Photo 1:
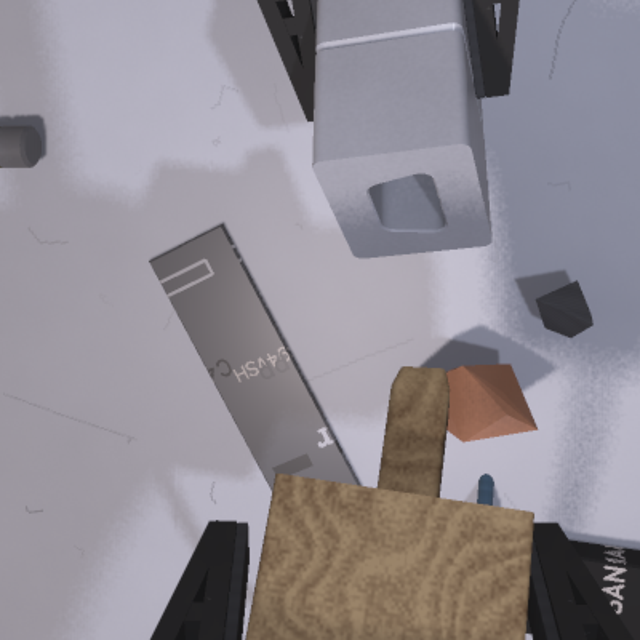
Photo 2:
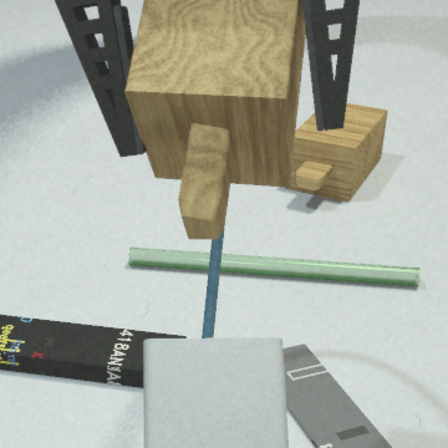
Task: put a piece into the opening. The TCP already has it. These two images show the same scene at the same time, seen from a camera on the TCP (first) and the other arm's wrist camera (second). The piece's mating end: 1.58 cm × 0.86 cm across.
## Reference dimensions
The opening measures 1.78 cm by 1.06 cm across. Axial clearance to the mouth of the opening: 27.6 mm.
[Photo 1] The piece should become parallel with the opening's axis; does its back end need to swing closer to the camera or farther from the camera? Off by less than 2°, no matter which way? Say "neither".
closer

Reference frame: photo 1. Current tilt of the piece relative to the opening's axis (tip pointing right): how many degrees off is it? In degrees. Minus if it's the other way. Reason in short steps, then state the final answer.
Tip at (423, 378)
30 mm back along its center line: (397, 587)
If it were straight, that would be at (430, 587)
The difference has a component of 33.5 px left
At about 7.33 px/mm, that's 33.5 / 7.33 = 4.6 mm
Its back end leans asin(4.6 / 30) = 9° that way, so its tip points right
So: +9

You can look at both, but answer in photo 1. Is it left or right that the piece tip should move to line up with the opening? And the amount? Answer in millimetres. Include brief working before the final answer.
Tip at (423, 378), opening at (407, 206)
Gap along the axis ≈ 27.6 mm
Pushed straight in, it lands at (417, 221)
Its miss has a component of 10.2 px right
Scale that way ≈ 6.13 px/mm
Offset = 10.2 / 6.13 = 1.7 mm
So: 1.7 mm left

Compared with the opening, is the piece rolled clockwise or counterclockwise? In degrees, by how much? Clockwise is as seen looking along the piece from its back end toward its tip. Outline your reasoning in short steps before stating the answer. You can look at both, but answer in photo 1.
Across its tip, its midline runs from (401, 375) to (445, 381)
Matched to the opening, that would run from (401, 377) to (445, 380)
So it's rolled about 9° clockwise
So: 9° clockwise

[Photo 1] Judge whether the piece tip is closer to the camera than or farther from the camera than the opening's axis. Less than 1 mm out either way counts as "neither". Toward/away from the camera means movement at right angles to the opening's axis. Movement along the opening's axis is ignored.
farther

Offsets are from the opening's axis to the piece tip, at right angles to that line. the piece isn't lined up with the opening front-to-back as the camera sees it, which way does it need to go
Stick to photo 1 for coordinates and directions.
forward, toward the camera
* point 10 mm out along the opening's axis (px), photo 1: (408, 261)
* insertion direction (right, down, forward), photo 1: [0.02, -0.85, 0.53]
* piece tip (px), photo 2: (200, 229)
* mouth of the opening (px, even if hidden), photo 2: (209, 355)
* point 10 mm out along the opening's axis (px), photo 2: (207, 304)
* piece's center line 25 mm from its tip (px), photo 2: (215, 126)
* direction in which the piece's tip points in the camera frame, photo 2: [-0.15, 0.91, -0.39]
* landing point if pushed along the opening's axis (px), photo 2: (203, 360)

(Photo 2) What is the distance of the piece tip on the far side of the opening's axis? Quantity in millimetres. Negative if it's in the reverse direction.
+4.9

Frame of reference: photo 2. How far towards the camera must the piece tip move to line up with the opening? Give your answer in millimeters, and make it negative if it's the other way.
+4.9

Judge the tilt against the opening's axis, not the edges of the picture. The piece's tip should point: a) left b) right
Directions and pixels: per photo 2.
b
